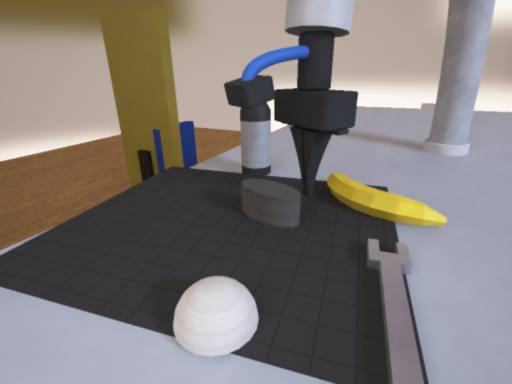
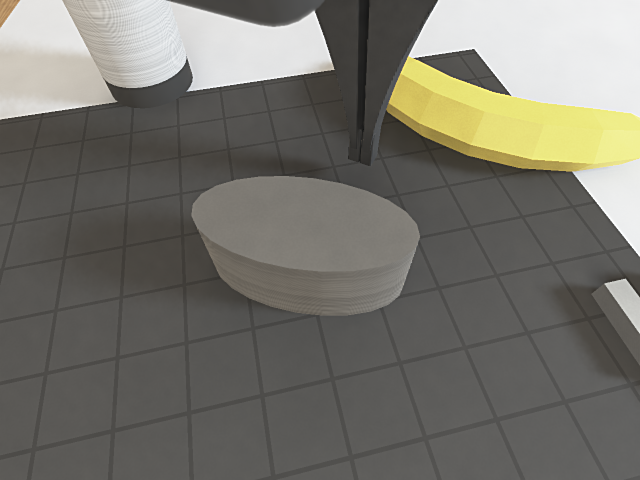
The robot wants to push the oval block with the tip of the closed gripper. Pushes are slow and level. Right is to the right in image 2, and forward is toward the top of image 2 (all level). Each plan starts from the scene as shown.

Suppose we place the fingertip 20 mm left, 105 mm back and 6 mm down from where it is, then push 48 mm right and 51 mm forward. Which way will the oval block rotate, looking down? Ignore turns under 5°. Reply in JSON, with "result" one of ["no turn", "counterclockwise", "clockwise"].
{"result": "counterclockwise"}

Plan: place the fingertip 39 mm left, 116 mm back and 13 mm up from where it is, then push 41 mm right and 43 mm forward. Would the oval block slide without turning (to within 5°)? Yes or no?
No

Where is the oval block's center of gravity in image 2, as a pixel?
[305, 247]

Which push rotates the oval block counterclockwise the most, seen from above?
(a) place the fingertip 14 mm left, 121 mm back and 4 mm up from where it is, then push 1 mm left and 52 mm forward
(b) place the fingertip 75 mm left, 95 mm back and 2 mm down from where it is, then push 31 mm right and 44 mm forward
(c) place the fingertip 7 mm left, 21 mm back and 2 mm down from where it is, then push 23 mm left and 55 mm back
(a)

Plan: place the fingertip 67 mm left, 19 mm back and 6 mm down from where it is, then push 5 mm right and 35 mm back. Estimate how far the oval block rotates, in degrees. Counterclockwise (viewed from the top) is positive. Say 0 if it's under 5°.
23

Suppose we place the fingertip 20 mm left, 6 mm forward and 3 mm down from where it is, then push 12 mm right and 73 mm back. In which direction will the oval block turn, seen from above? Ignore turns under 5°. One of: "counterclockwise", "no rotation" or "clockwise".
clockwise

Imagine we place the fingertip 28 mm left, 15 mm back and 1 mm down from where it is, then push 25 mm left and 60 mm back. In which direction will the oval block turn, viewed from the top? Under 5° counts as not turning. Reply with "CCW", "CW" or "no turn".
CCW

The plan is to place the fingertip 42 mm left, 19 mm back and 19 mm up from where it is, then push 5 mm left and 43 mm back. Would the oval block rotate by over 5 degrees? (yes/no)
yes

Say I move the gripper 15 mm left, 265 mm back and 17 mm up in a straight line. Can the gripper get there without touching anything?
No.

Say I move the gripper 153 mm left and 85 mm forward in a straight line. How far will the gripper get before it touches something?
About 82 mm
